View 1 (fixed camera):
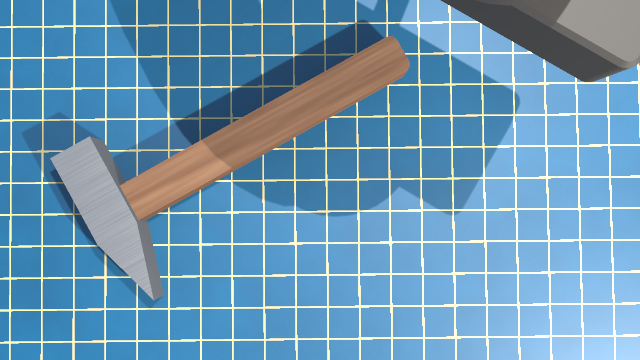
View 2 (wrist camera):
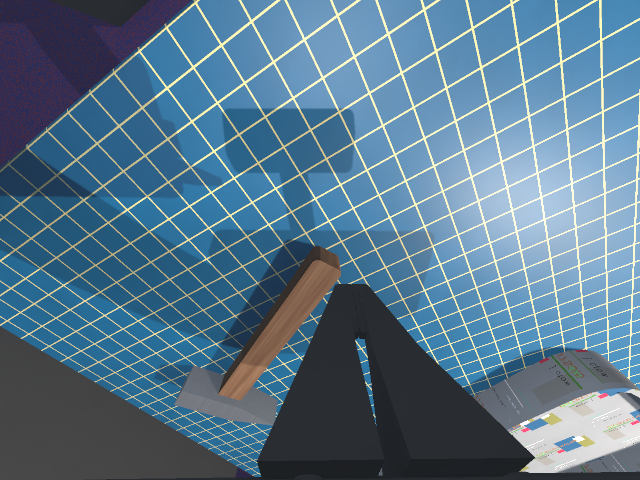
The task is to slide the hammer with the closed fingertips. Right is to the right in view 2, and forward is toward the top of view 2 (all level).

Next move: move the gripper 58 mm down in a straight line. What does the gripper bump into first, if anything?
Nothing
